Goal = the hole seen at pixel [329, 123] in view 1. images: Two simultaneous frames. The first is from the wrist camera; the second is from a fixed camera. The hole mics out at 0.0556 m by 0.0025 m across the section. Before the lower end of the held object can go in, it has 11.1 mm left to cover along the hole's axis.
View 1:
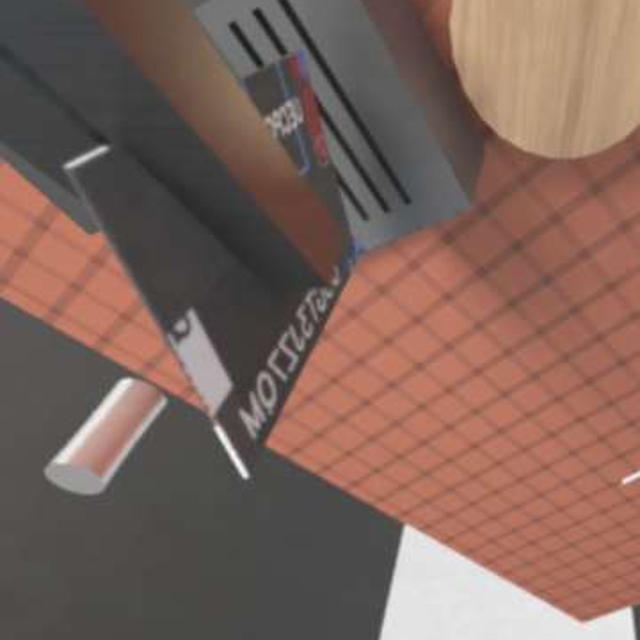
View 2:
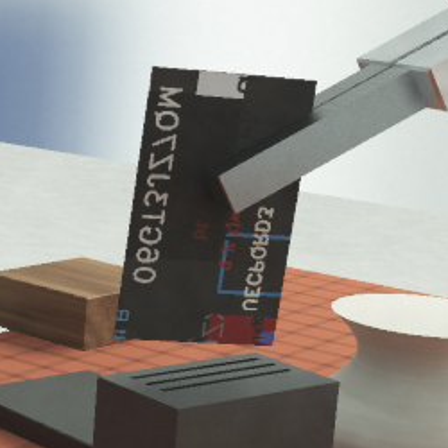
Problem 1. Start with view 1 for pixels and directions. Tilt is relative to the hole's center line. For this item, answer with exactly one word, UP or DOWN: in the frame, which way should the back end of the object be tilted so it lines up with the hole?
DOWN

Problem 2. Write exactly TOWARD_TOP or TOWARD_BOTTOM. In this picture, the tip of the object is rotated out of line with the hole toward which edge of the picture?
TOWARD_BOTTOM

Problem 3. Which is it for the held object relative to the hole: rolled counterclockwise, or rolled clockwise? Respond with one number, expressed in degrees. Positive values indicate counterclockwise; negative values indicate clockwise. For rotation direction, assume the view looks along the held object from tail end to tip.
-21

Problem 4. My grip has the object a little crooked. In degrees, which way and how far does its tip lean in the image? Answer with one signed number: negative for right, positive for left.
2°

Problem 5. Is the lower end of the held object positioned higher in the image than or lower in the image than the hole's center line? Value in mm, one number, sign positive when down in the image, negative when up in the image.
+7.7
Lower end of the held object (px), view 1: x=332, y=167
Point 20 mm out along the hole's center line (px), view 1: x=306, y=149
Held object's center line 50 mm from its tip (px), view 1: x=264, y=248
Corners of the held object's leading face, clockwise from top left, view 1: x=299, y=56, x=303, y=56, x=357, y=255, x=354, y=255
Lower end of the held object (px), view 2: x=193, y=342
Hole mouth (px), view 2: x=211, y=374
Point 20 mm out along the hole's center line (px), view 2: x=217, y=313
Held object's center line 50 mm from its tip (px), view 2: x=217, y=188
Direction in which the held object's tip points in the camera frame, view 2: [-0.11, 0.96, 0.26]
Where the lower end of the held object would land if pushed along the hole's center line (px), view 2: x=191, y=375
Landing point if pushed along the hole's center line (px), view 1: x=343, y=152

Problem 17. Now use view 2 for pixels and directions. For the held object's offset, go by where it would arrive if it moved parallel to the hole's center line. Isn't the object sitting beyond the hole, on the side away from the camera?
No
